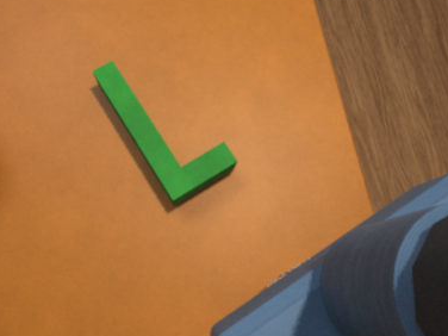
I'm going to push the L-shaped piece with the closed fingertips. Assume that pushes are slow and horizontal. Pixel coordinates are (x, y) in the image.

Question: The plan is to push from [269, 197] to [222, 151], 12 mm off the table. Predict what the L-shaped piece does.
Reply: It slides, and turns counterclockwise by about 5° (seen from above).
